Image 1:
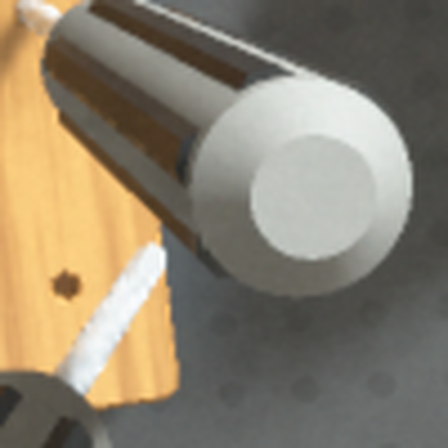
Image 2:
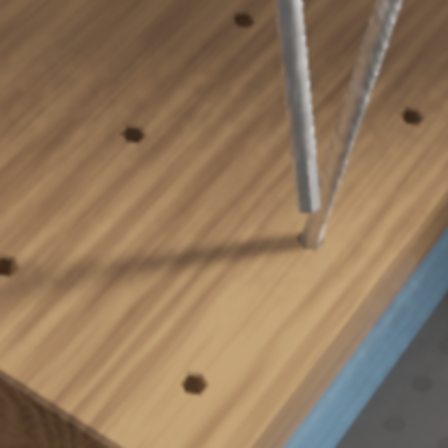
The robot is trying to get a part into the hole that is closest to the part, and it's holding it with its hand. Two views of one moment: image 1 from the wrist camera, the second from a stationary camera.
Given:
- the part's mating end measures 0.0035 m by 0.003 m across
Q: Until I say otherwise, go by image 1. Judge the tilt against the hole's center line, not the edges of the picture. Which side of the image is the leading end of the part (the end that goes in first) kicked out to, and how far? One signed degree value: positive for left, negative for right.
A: -18°
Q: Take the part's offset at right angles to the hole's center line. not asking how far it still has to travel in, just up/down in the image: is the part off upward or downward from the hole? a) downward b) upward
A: b
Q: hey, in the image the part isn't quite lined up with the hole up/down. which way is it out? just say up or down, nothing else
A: up
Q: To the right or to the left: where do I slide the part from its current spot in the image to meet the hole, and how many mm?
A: To the left, 4 mm
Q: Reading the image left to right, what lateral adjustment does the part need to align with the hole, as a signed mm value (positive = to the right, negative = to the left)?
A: -4 mm
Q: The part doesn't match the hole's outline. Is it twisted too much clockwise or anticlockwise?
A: clockwise
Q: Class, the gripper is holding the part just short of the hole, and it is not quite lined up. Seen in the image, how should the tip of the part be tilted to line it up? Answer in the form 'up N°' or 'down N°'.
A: down 2°
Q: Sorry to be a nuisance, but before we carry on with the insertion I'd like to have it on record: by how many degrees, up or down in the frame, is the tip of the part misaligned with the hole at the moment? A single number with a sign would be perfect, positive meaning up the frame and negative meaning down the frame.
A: +2°
